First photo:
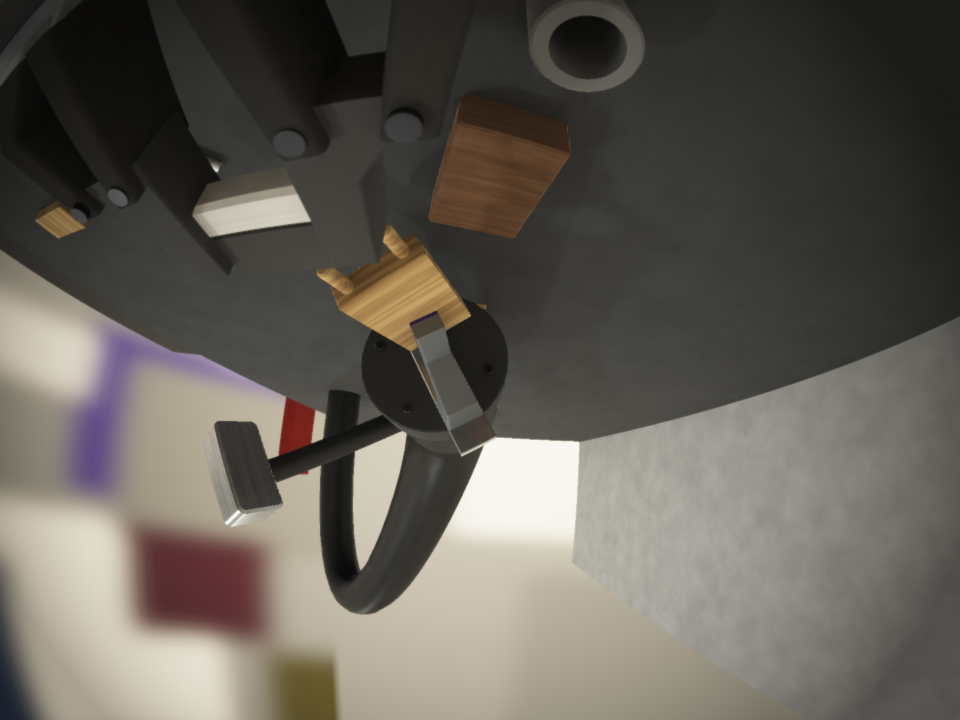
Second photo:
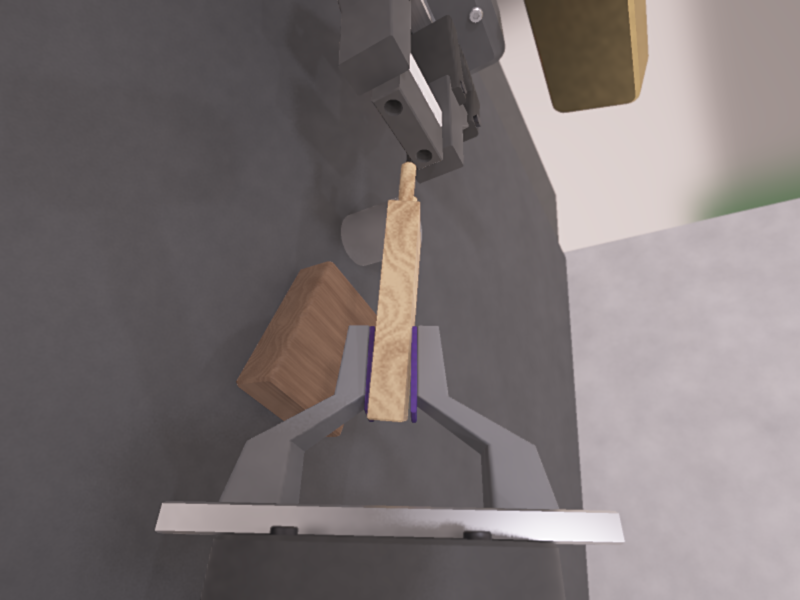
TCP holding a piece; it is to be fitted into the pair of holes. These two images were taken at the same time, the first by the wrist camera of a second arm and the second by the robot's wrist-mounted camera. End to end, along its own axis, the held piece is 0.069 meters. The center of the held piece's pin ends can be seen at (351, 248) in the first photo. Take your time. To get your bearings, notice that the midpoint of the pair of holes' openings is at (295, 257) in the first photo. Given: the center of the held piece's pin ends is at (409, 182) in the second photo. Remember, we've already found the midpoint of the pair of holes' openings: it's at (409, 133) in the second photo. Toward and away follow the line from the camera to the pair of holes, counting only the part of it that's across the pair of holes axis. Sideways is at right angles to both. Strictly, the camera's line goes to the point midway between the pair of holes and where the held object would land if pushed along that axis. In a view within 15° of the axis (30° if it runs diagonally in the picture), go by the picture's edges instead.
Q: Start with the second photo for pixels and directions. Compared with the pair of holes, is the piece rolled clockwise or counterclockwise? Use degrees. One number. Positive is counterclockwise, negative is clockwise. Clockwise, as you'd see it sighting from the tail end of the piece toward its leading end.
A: -27

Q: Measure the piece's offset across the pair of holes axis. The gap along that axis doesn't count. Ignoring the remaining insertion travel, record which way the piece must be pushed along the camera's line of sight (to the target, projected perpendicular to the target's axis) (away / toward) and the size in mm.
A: Toward, 13 mm

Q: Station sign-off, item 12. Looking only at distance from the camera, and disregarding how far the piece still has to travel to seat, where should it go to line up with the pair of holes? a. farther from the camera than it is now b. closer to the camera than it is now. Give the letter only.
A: b

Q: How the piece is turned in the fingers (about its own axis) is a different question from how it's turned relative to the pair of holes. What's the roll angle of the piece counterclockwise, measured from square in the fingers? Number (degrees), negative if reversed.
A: 0

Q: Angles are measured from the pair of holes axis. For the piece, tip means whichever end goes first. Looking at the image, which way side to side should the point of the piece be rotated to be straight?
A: Left

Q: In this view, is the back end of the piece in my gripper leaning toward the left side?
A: Yes

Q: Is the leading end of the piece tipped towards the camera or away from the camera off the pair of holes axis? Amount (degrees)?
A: towards, 15°

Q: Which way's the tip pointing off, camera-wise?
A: Toward the camera.
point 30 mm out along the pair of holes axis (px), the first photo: (336, 317)
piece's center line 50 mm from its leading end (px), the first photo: (420, 311)
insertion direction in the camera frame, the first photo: [0.00, -0.36, -0.93]
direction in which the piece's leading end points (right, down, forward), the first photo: [-0.20, -0.19, -0.96]
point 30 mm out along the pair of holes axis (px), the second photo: (407, 215)
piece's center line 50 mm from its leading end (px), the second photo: (395, 348)
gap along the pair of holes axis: 6 mm
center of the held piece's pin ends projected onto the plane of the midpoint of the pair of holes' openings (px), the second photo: (410, 168)
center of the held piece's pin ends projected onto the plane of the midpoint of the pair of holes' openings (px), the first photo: (344, 233)
